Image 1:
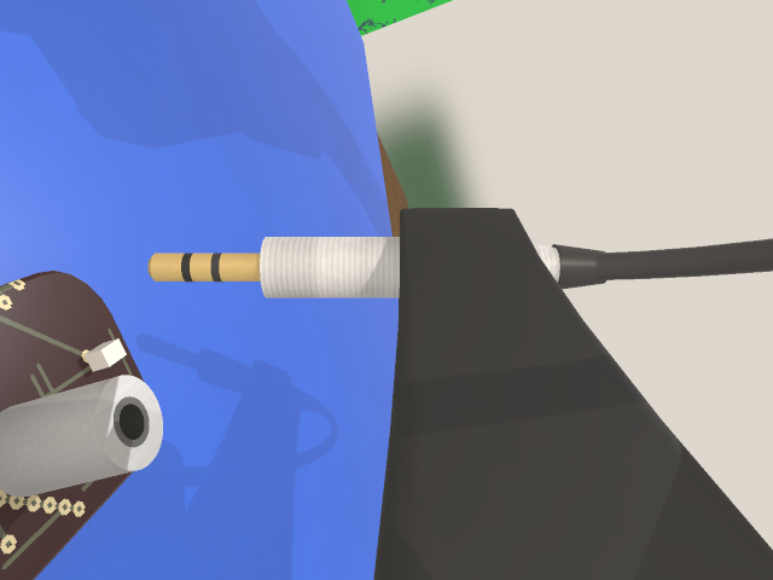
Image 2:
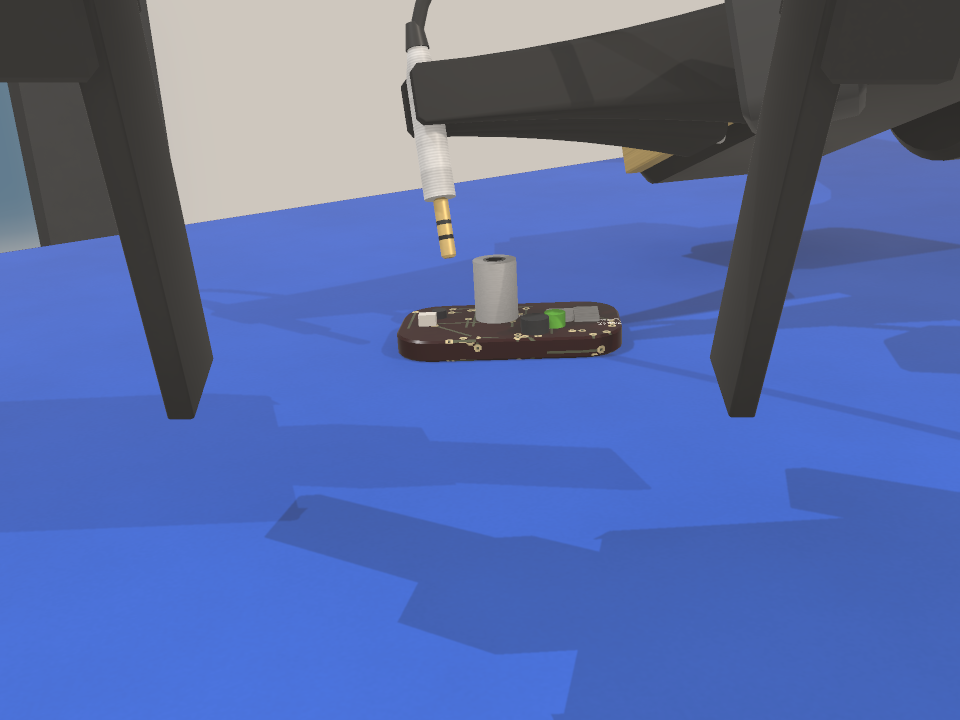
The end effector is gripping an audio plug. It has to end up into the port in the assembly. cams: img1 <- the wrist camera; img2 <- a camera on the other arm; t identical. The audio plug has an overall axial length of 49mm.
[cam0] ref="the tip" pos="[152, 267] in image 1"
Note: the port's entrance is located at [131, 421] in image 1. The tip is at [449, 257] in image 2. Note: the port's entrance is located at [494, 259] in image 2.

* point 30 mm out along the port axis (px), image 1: [379, 357]
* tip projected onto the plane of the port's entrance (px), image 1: [123, 276]
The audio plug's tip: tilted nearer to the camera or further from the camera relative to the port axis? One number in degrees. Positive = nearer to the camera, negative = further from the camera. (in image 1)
11.2
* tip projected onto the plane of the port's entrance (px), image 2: [450, 275]
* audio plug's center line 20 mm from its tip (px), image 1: [315, 267]
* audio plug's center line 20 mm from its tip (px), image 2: [436, 172]
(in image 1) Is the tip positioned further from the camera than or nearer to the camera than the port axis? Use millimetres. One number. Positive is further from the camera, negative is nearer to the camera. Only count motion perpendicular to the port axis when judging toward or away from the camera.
6.1
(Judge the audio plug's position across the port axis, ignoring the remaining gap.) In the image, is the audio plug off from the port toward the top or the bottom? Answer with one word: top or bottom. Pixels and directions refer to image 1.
top
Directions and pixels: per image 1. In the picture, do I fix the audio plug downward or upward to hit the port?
Fix it downward in the picture.
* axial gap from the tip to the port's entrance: 4.2 mm
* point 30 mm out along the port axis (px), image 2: [488, 135]
